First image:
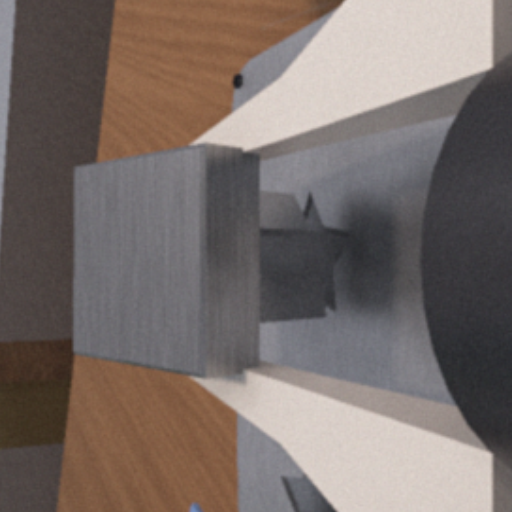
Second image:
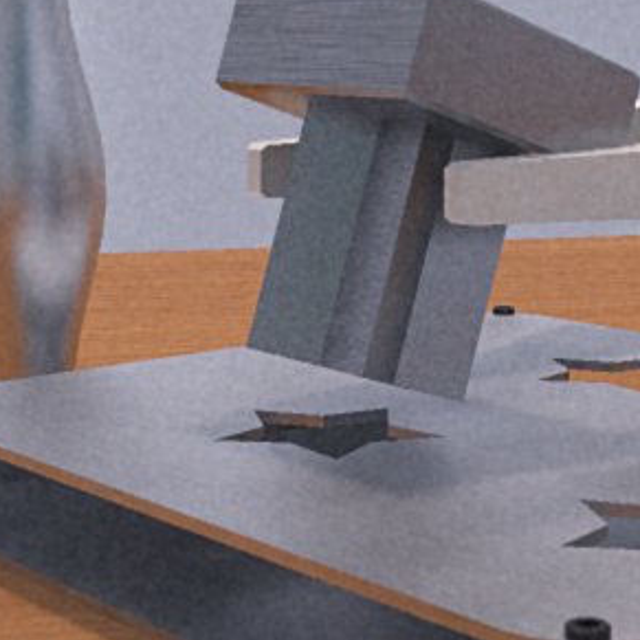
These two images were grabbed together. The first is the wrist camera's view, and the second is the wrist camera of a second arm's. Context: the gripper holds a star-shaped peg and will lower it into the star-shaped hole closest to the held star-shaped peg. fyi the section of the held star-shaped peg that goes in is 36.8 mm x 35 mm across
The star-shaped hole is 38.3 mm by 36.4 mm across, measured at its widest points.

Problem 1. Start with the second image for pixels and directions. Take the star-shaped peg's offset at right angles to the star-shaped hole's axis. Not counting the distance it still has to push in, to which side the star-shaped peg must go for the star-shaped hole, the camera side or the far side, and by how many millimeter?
To the camera side, 2.0 mm.

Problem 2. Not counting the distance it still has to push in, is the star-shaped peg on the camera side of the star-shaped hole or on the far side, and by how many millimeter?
On the far side, 2.0 mm.

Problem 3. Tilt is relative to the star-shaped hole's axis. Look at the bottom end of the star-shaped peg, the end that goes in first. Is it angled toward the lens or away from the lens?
toward

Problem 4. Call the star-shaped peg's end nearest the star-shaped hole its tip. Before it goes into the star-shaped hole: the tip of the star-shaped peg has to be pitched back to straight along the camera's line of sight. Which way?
Away from the lens

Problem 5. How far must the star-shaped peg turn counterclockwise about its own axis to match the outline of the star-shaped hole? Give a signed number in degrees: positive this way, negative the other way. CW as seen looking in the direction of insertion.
1.7

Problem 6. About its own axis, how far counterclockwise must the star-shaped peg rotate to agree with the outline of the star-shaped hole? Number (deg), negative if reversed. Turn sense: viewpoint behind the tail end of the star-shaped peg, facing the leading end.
1.7

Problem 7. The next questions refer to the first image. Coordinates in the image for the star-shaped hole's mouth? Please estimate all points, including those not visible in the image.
x=311, y=257

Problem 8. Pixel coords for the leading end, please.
x=293, y=260

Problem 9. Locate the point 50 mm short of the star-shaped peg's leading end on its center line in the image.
x=162, y=260

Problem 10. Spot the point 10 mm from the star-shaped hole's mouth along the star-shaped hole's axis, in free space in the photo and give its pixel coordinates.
x=282, y=257

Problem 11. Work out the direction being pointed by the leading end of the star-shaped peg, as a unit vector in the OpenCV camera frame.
[0.78, 0.00, 0.63]

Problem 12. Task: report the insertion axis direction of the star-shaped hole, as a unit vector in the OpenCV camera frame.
[0.94, 0.00, 0.35]

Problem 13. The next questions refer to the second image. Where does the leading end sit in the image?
x=352, y=374

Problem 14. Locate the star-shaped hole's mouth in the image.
x=327, y=430

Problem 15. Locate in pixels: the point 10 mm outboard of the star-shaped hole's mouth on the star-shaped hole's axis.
x=327, y=371

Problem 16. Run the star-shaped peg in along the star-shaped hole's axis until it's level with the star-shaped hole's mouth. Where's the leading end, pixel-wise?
x=351, y=427

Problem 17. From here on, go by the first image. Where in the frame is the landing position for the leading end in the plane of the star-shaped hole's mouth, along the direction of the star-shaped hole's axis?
x=319, y=260

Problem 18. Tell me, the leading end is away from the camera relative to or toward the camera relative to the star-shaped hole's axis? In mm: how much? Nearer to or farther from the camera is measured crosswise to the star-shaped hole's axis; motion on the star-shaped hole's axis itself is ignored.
toward, 4.5 mm

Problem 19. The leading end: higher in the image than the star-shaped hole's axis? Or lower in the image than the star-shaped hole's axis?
lower
